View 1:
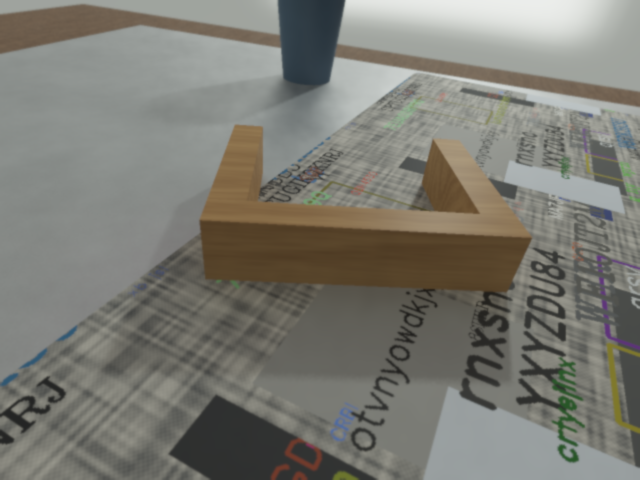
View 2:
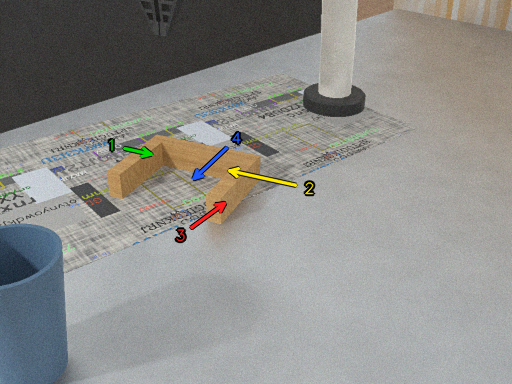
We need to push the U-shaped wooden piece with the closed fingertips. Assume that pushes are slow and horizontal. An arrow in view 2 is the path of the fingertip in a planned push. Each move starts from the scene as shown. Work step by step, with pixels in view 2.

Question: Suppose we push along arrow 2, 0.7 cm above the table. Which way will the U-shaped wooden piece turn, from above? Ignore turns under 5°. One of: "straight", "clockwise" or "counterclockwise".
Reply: Center of mass: (192, 170)
Path: (295, 185) to (230, 170)
Looking along the push, its line passes 3.0 cm right of the center of mass.
Pushing on the right turns it counterclockwise.
Answer: counterclockwise

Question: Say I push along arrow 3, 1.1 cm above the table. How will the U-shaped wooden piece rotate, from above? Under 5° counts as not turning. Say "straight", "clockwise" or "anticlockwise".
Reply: Center of mass: (192, 170)
Path: (191, 227) to (224, 203)
Looking along the push, its line passes 6.7 cm right of the center of mass.
Pushing on the right turns it counterclockwise.
Answer: anticlockwise
